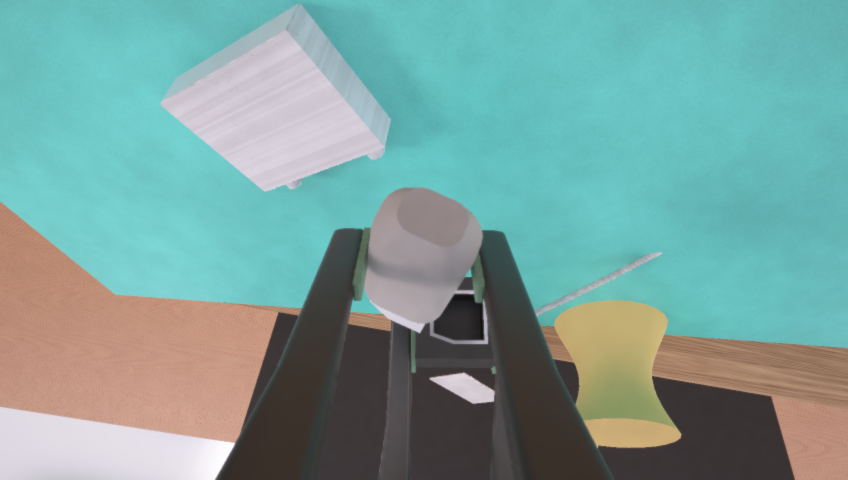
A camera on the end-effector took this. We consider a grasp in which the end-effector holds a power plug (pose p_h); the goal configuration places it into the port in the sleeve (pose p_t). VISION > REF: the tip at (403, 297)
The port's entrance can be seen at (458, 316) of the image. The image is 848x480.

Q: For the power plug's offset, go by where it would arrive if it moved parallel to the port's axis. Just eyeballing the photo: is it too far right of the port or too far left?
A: It's too far left.

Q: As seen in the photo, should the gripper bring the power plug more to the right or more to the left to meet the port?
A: It should bring it more to the right.

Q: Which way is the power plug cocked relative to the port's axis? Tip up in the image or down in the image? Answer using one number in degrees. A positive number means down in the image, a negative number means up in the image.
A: 5

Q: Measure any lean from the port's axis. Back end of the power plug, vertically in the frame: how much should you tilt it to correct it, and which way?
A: 5°, down

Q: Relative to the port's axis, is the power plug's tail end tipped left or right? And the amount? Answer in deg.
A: right, 9°

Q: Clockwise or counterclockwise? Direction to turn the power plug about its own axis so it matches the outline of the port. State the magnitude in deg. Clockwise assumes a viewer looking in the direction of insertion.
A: counterclockwise, 23°

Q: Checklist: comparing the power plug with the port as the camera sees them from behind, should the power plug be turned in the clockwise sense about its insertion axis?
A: No

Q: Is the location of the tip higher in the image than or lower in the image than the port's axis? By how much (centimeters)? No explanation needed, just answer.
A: 0.0 cm

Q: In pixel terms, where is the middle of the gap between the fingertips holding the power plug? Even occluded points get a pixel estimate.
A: (419, 235)

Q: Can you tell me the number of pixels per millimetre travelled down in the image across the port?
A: 3.3

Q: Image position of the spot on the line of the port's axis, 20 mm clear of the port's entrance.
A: (464, 300)

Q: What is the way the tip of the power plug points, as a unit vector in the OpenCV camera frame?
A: [-0.15, 0.42, 0.89]

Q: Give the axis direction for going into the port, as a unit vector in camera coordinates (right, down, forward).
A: [0.00, 0.35, 0.94]

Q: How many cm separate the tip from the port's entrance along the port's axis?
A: Can't tell exactly from nearly end-on: about 1.3 to 2.9 cm. A side view would help.

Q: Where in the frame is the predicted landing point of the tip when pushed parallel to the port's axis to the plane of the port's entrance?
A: (406, 315)
